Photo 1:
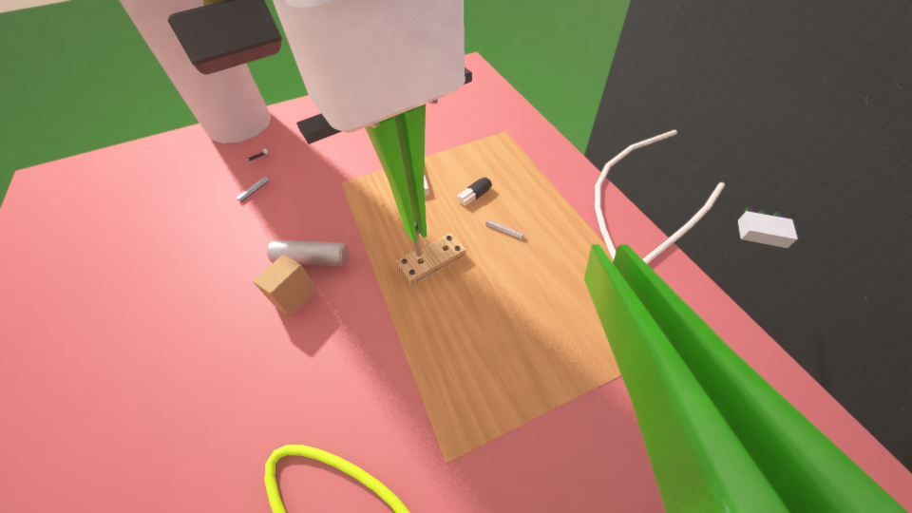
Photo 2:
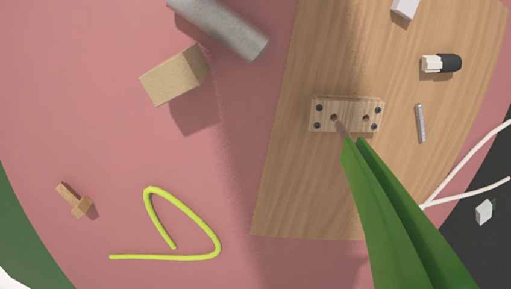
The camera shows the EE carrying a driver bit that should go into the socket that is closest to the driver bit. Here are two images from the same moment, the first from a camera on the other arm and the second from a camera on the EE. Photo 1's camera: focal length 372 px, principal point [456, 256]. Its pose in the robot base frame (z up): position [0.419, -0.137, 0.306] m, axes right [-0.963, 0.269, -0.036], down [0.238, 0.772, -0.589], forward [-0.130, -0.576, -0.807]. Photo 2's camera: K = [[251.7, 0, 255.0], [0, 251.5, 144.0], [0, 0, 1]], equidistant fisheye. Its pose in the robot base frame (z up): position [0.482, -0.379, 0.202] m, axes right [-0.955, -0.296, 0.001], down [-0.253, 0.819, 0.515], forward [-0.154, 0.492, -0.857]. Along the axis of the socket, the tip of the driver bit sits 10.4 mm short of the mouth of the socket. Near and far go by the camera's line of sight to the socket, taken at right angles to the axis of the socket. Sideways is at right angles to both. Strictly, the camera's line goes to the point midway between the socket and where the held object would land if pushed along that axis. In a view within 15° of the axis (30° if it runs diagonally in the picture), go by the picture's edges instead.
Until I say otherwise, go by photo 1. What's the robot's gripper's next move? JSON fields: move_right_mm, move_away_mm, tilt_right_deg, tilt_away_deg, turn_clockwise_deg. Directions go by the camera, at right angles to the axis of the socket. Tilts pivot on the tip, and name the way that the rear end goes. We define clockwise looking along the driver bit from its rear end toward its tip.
{"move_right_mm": 0.0, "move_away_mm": 0.0, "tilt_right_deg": 0, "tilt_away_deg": 0, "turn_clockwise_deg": 0}

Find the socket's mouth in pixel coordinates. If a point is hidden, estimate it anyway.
[420, 261]

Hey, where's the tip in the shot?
[419, 253]

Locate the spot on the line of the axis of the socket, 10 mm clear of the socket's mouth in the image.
[419, 254]

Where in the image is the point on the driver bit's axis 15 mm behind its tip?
[417, 242]

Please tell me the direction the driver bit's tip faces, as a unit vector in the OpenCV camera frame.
[0.04, 0.59, 0.81]

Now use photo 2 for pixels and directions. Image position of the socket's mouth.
[334, 117]

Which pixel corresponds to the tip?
[338, 124]

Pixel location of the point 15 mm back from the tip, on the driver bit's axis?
[344, 134]

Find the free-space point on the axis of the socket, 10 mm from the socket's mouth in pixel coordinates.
[337, 123]

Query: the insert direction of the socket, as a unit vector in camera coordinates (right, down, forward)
[0.00, -0.52, 0.86]

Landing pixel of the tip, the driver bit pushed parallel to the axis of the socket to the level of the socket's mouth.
[334, 117]

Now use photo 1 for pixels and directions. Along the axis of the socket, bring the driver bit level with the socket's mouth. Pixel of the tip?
[420, 261]
